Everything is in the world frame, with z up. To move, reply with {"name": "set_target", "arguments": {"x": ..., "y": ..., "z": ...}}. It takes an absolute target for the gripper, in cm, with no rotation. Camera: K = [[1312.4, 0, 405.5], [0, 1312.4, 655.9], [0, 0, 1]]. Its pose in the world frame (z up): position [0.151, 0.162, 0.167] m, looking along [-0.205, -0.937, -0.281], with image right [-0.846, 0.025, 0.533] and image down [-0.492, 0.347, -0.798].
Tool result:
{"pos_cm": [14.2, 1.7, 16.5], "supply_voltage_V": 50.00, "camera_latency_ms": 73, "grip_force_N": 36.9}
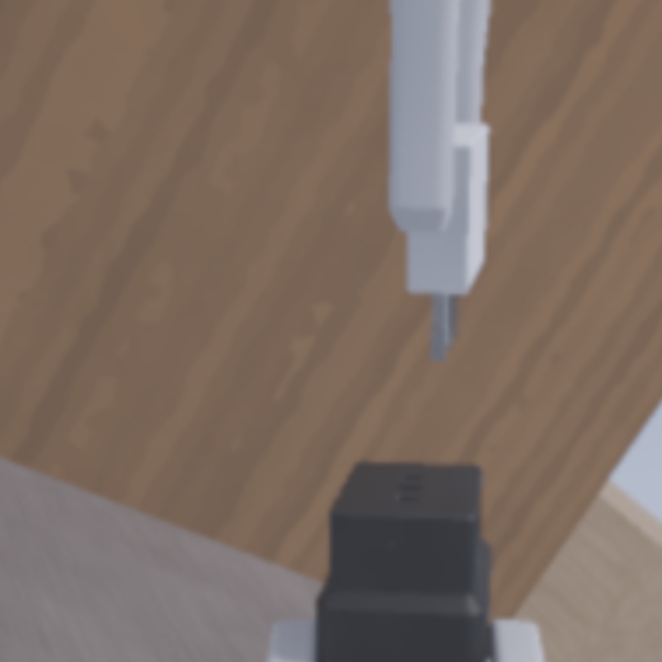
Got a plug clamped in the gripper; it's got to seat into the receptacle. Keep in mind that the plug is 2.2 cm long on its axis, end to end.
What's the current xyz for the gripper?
[14.2, 1.7, 16.5]
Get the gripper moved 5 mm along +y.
{"name": "set_target", "arguments": {"x": 14.2, "y": 2.2, "z": 16.5}}
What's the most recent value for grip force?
36.9 N
